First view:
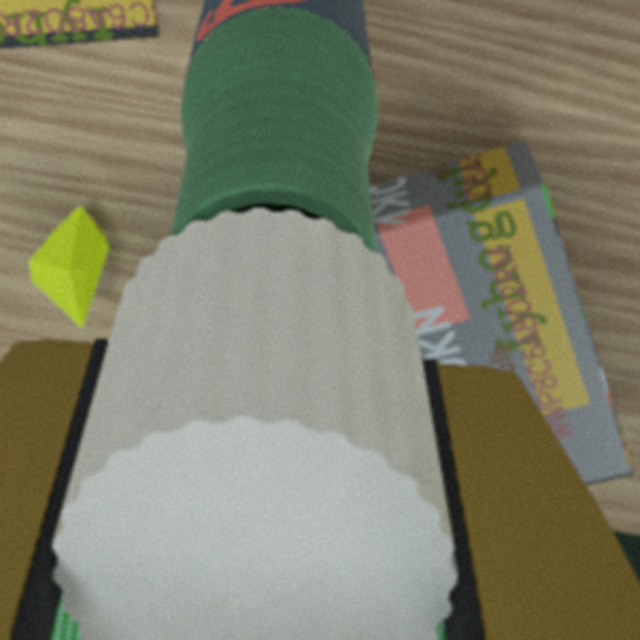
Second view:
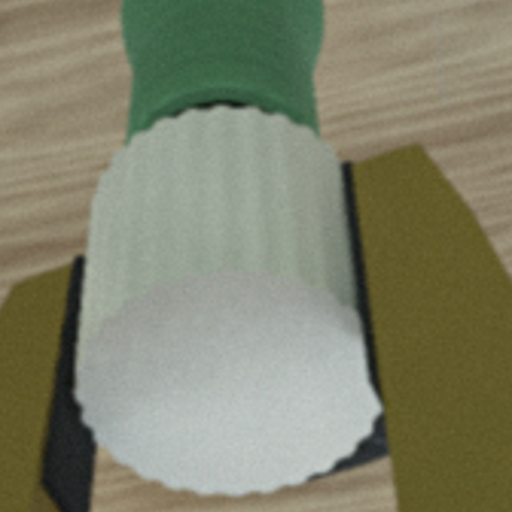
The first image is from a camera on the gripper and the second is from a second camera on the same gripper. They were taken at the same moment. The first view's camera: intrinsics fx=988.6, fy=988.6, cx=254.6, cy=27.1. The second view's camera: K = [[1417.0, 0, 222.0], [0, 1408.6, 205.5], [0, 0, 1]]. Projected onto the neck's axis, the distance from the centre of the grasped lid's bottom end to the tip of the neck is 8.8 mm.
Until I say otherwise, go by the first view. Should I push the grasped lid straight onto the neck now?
Not yet. Tilt the grasped lid's back end 2 degrees farther from the camera, pivoting on its leading end. Then guide it straight on.
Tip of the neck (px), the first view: [270, 278]
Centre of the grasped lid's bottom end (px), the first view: [265, 338]
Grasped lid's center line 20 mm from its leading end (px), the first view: [255, 521]
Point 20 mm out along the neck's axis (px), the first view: [263, 435]
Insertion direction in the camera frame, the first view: [0.04, -0.39, 0.92]
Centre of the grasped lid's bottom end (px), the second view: [226, 218]
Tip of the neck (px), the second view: [223, 171]
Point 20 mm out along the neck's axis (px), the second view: [223, 286]
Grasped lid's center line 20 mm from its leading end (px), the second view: [230, 353]
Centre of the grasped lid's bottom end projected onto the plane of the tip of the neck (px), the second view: [225, 171]
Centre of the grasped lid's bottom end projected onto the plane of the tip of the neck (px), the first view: [268, 277]

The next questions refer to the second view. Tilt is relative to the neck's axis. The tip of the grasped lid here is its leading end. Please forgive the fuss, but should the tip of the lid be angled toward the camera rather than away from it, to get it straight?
No

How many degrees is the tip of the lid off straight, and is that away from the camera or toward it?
2°, toward the camera
